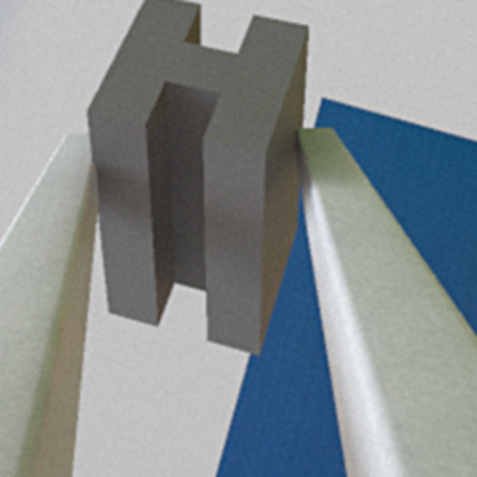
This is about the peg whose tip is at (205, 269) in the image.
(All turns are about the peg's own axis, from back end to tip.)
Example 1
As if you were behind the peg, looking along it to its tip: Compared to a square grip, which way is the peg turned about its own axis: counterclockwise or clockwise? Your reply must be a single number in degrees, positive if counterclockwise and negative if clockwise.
-19

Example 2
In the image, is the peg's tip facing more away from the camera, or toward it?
Away

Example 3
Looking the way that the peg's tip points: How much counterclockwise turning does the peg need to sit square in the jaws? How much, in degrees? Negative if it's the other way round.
19
